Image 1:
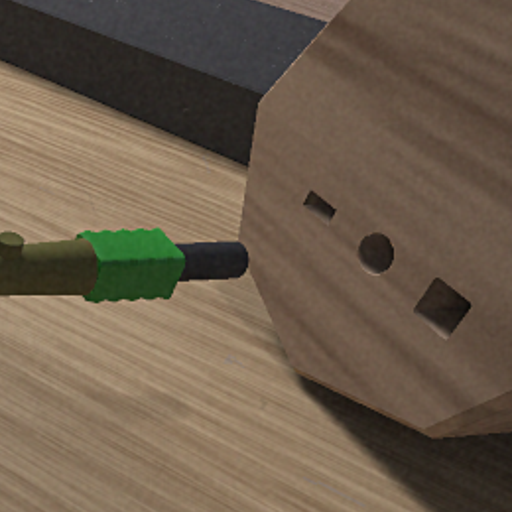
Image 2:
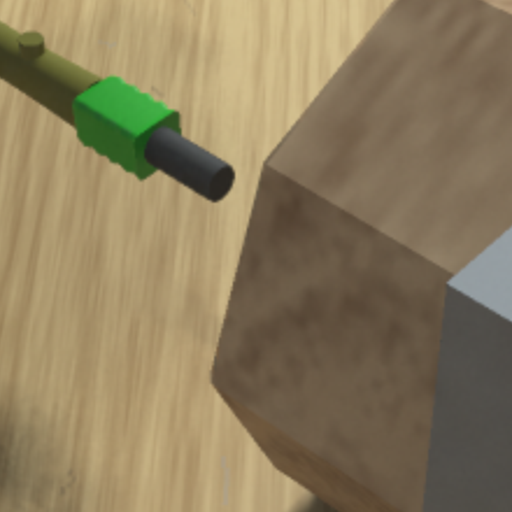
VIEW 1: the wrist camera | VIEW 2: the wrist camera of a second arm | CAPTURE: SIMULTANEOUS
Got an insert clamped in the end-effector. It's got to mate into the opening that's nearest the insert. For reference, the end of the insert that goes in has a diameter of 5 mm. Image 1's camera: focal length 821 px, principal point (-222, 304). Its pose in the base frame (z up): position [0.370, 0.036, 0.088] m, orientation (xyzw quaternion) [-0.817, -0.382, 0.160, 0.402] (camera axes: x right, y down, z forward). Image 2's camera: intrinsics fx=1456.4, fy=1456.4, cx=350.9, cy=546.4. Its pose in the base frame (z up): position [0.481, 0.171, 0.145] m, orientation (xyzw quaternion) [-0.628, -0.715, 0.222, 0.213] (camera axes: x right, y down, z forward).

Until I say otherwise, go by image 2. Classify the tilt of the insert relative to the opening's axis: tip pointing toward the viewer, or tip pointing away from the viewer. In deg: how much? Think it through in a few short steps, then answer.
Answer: Tip at (221, 184)
30 mm back along its center line: (49, 79)
If it were straight, that would be at (49, 80)
The difference has a component of 0.0 px toward the viewer
At about 5.3 px/mm, that's 0.0 / 5.3 = 0.0 mm
Its tail end leans asin(0.0 / 30) = 0° that way
Answer: 0°

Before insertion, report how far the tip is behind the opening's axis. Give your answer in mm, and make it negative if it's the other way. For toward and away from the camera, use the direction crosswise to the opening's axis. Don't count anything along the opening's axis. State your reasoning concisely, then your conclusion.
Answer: Image 2: tip at (221, 184), opening at (381, 275)
Image 1: tip at (236, 259), opening at (375, 253)
Let g be the gap along the axis, d the offset away from image 2's camera, and s the offset downward in image 2
s ≈ 0.4 mm
In image 2 it looks 22.2 mm out along the axis: 0.9 g - 0.44 d = 22.2
In image 1 it looks 14.9 mm out along the axis: 0.72 g + 0.68 d - 0.15 s = 14.9
Solving: g = 23.3 mm, d = -2.7 mm
Answer: -2.7
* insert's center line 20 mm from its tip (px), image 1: (94, 266)
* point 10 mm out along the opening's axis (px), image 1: (310, 257)
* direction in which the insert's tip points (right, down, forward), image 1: [0.99, -0.05, 0.14]
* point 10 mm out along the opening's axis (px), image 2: (316, 236)
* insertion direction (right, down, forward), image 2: [0.77, 0.53, -0.36]
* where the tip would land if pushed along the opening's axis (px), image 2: (370, 273)
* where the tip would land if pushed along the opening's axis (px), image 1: (392, 251)

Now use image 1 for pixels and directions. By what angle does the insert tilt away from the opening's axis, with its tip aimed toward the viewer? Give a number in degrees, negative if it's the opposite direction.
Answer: 0
